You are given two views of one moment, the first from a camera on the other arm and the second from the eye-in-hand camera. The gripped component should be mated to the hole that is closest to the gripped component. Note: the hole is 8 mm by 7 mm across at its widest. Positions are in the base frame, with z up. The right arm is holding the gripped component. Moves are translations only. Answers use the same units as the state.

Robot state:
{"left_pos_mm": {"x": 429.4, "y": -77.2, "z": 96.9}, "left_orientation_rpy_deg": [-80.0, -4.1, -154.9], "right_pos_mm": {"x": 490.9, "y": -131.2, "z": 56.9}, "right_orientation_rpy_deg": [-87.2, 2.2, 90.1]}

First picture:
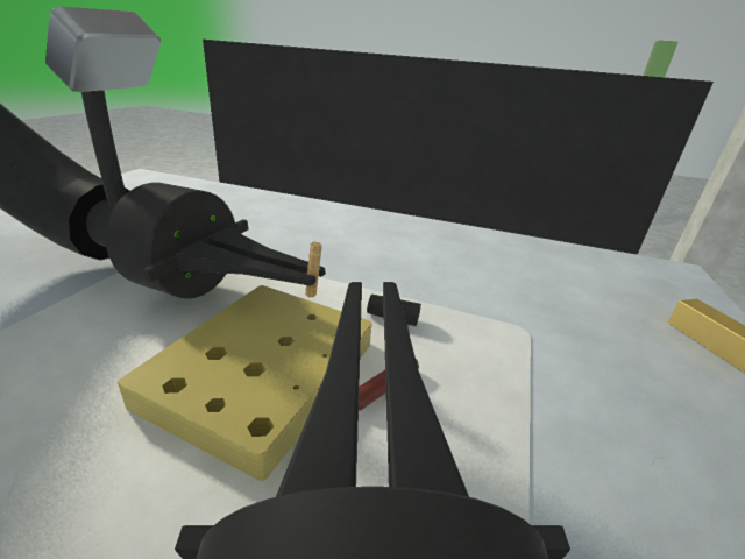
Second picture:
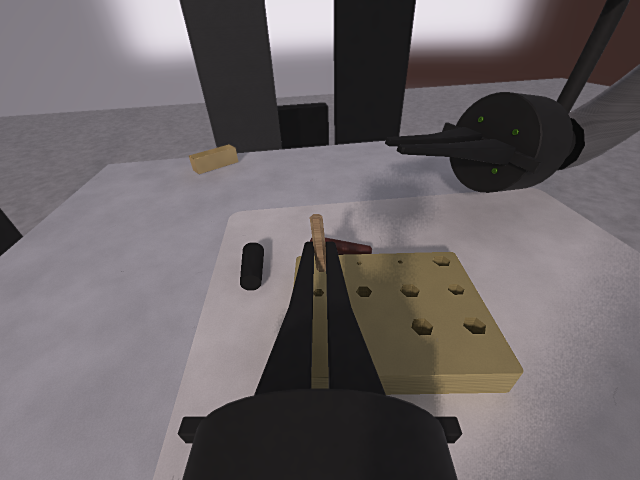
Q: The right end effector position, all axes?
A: {"x": 490.9, "y": -131.2, "z": 56.9}
